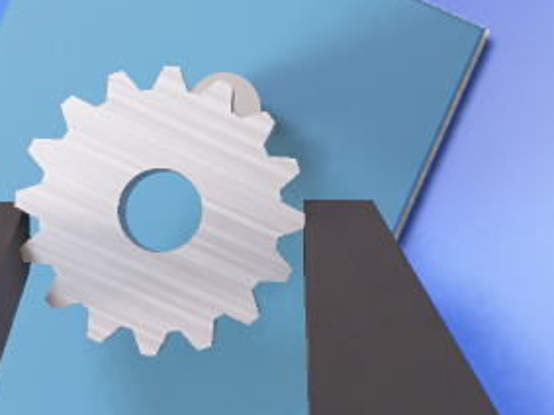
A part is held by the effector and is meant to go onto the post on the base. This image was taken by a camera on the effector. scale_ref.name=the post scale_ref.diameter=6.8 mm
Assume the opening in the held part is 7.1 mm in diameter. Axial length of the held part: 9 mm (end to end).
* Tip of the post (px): (224, 108)
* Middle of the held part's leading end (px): (166, 212)
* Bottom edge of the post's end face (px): (224, 144)
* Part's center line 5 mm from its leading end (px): (162, 211)
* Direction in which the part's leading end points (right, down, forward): [-0.02, 0.05, 1.00]

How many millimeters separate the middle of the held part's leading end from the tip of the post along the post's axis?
Can't tell exactly from nearly end-on: probably 0 to 13 mm. A look from the side would help.
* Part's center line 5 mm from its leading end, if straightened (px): (162, 211)
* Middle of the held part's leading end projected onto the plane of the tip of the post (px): (172, 214)
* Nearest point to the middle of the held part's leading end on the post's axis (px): (221, 101)

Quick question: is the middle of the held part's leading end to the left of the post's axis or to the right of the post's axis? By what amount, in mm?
Left, 5 mm

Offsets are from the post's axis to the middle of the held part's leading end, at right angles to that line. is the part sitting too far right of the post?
no

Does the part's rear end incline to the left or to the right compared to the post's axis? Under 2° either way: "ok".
ok

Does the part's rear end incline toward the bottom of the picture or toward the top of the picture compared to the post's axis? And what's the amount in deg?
0°

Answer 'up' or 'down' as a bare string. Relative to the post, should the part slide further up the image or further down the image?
up
